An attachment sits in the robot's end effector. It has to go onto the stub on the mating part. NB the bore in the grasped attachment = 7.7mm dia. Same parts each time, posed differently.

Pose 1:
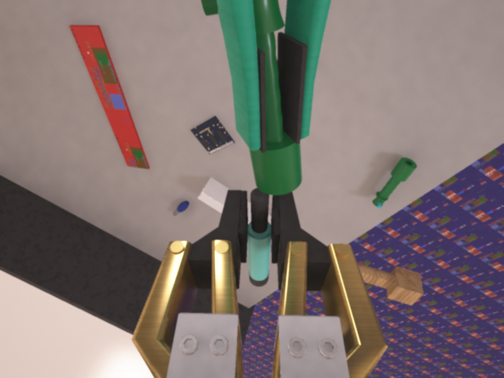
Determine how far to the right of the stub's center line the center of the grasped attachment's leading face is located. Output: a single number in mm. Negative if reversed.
+6.7
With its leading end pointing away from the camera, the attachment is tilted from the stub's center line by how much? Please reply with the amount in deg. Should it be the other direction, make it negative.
-10

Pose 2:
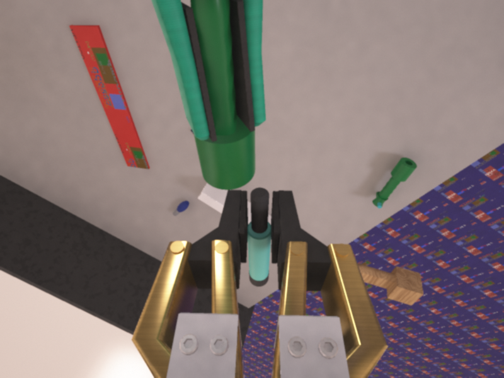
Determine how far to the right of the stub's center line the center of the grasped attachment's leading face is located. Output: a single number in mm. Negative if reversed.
-10.4
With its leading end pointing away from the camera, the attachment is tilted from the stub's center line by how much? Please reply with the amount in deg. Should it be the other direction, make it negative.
0

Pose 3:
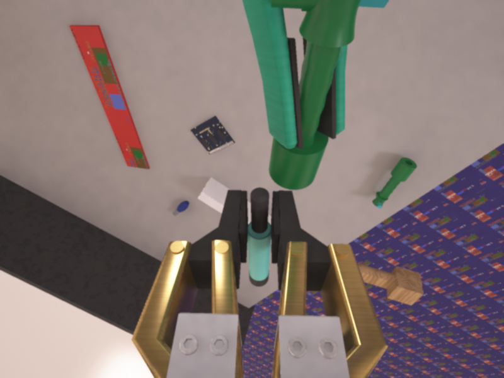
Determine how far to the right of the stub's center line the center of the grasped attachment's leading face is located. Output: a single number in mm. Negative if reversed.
+11.2
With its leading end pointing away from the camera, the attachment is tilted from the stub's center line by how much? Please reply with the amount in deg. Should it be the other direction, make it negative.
+5

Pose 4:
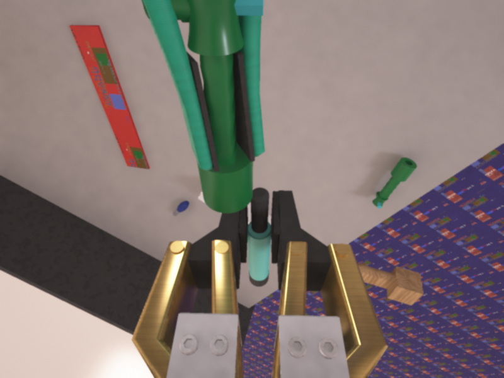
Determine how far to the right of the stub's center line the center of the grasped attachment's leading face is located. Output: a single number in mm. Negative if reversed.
-11.5
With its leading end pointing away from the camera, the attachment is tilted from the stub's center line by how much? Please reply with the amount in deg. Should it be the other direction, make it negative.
-2

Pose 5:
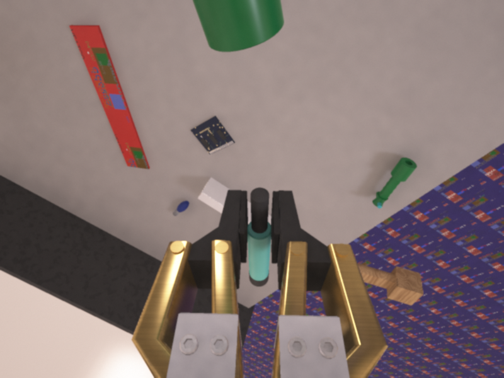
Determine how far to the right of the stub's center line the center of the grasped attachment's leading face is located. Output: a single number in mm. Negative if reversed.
-3.6
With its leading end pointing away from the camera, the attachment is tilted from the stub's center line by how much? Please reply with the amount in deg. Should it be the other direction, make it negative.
-3

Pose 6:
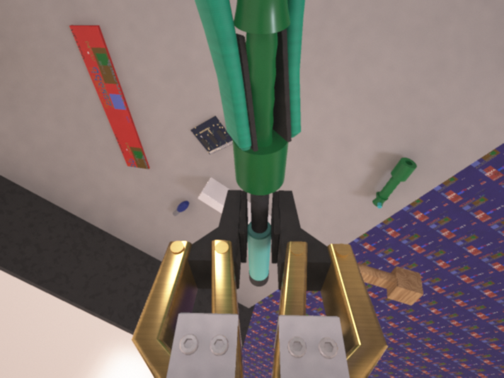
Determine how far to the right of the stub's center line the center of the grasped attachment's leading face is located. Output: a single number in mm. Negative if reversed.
0.0
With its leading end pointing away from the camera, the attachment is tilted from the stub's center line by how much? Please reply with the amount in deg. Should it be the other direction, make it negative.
0
